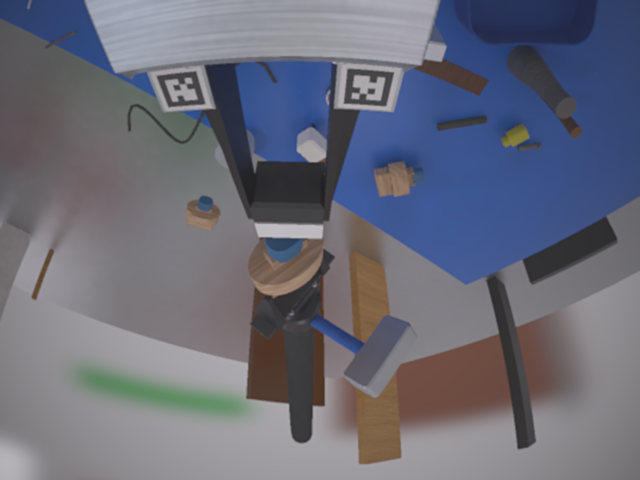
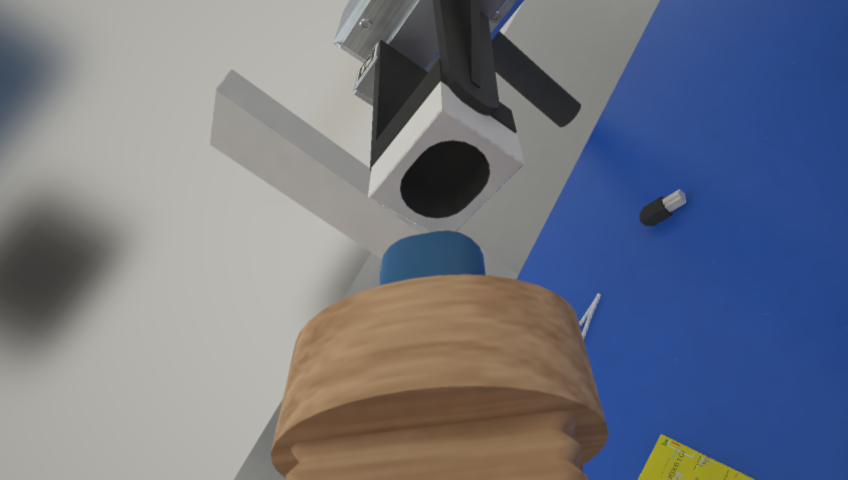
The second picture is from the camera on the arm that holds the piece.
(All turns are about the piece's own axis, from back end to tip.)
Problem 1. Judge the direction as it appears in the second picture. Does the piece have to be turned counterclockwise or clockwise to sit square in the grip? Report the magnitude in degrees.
clockwise, 13 deg
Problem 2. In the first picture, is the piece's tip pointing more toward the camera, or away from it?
toward
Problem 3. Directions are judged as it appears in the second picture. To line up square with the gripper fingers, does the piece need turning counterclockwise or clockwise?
clockwise
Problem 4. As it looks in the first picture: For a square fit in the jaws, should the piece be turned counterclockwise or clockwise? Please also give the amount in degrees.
counterclockwise, 13 deg
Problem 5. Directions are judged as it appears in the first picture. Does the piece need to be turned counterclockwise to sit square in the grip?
yes
